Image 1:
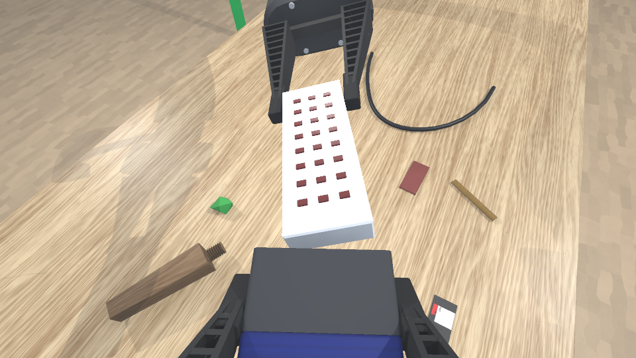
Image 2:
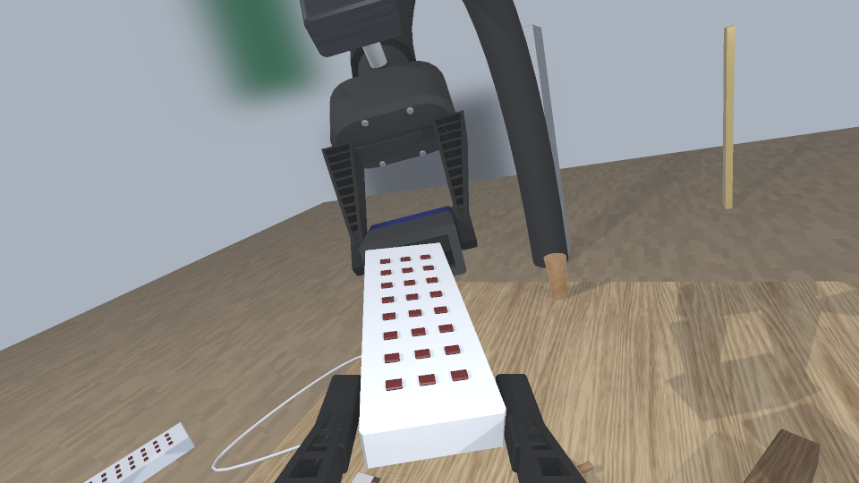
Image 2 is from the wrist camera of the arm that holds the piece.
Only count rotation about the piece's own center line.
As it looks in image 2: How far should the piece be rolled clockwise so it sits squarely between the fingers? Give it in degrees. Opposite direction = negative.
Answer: 3
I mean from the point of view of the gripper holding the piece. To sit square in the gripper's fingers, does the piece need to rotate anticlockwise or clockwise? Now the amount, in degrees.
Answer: 3 degrees clockwise
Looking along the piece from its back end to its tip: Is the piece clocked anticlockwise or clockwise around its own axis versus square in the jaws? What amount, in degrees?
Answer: 3 degrees anticlockwise
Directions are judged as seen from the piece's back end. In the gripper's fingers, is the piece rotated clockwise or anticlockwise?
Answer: Anticlockwise
